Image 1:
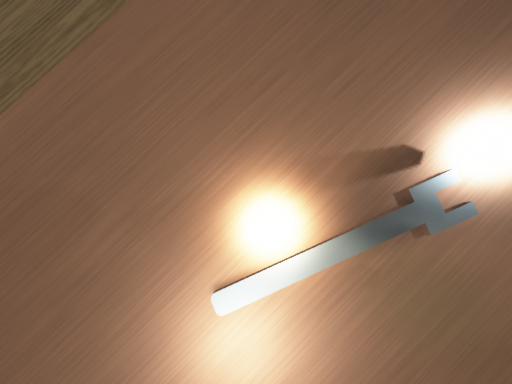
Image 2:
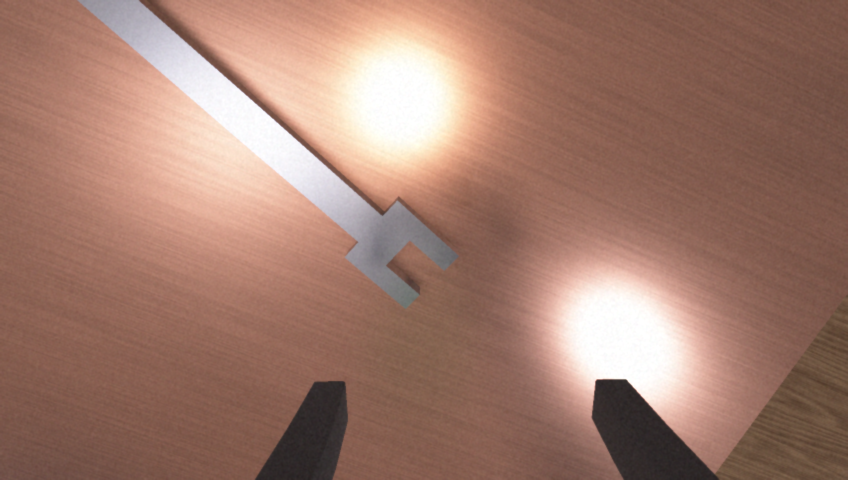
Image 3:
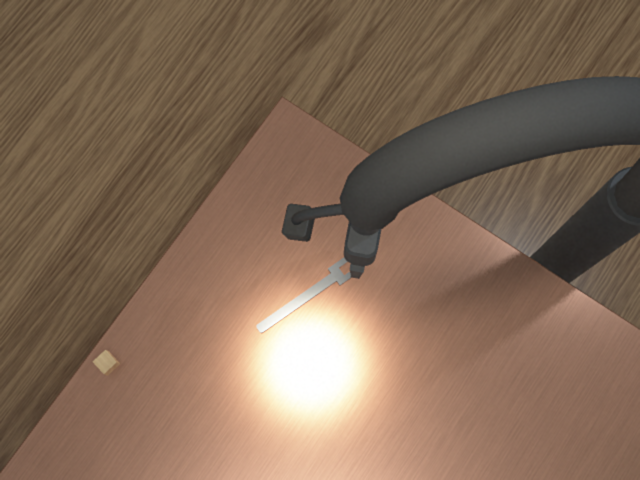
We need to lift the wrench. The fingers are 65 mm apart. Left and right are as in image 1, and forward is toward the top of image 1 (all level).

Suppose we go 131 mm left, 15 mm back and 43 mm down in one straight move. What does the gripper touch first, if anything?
Nothing
